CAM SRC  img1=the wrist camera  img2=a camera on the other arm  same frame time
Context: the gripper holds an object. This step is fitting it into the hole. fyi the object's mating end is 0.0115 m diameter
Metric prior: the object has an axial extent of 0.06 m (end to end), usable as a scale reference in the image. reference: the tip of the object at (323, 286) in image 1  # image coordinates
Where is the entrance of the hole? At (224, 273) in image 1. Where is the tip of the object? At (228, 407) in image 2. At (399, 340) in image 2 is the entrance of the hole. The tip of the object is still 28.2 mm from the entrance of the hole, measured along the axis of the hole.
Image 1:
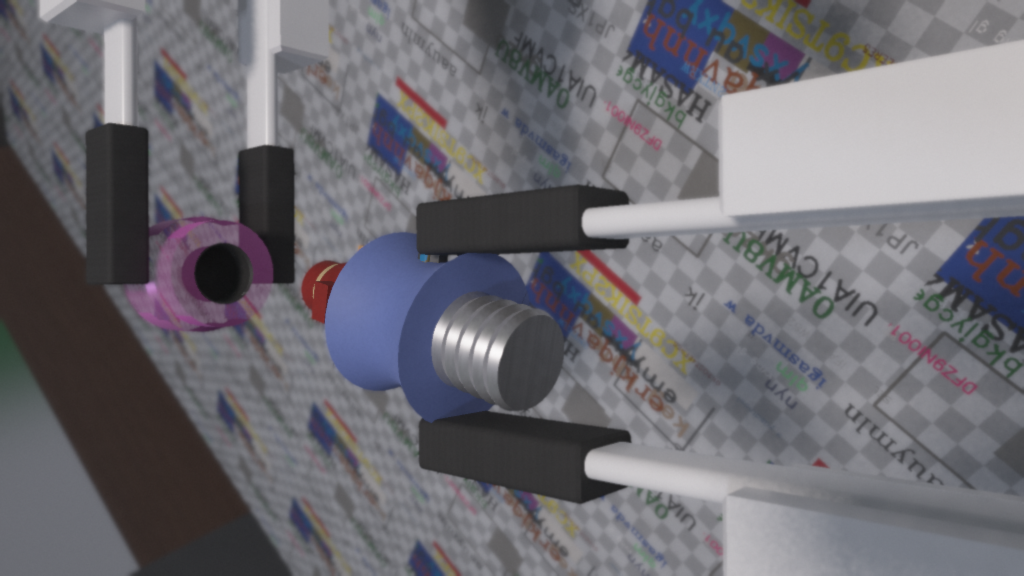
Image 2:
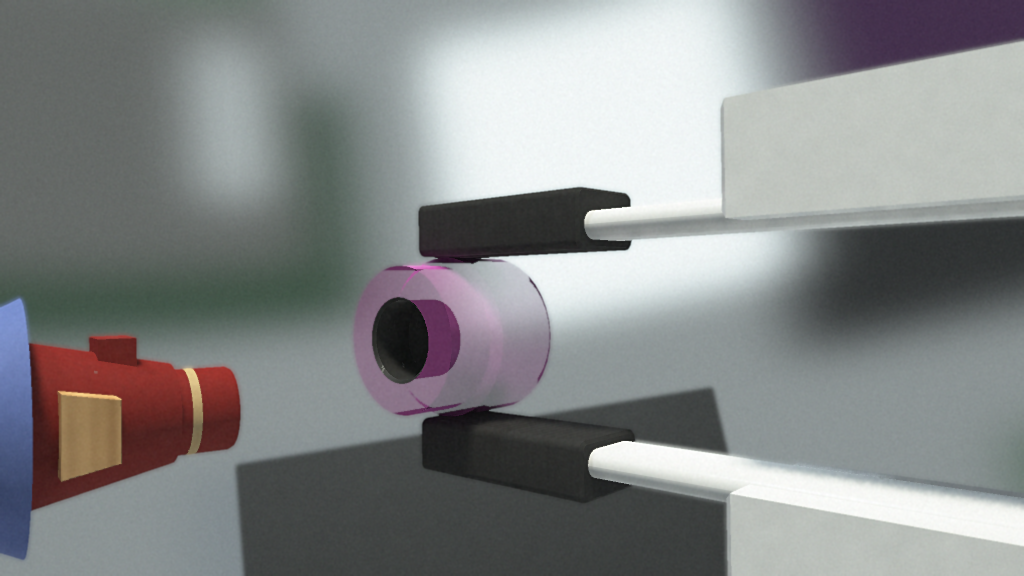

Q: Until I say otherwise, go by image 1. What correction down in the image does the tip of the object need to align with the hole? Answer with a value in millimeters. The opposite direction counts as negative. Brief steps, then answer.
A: Tip at (323, 286), hole at (224, 273)
Gap along the axis ≈ 28.2 mm
Pushed straight in, it lands at (255, 287)
Its miss has a component of 14.4 px down in the image
Scale that way ≈ 4.3 px/mm
Offset = 14.4 / 4.3 = 3.3 mm
Answer: -3.3
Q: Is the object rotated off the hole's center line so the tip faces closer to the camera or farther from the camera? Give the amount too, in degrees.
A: 1 degree farther
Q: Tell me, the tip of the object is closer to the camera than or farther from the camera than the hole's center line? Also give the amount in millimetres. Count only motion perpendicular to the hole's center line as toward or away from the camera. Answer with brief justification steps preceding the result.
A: Image 1: tip at (323, 286), hole at (224, 273)
Image 2: tip at (228, 407), hole at (399, 340)
Let g be the gap along the axis, d the offset away from image 1's camera, and s the offset downward in image 1
s ≈ 3.3 mm
In image 1 it looks 19.6 mm out along the axis: 0.46 g + 0.89 d - 0.02 s = 19.6
In image 2 it looks 24.0 mm out along the axis: 0.76 g + 0.04 d + 0.64 s = 24.0
Solving: g = 28.4 mm, d = 7.4 mm
Answer: 7.4 mm farther
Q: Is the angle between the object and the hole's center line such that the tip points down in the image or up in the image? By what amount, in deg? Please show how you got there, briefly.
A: Tip at (323, 286)
50 mm back along its center line: (488, 346)
If it were straight, that would be at (494, 284)
The difference has a component of 62.7 px down in the image
At about 5.95 px/mm, that's 62.7 / 5.95 = 10.5 mm
Its rear end leans asin(10.5 / 50) = 12° that way, so its tip points up in the image
Answer: 12 degrees up
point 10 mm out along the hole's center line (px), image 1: (246, 272)
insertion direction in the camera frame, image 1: [-0.74, 0.01, 0.68]
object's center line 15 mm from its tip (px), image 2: (108, 418)
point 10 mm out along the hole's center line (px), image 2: (349, 344)
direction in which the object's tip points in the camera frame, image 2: [0.80, 0.00, 0.59]
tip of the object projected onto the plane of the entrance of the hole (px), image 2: (387, 385)
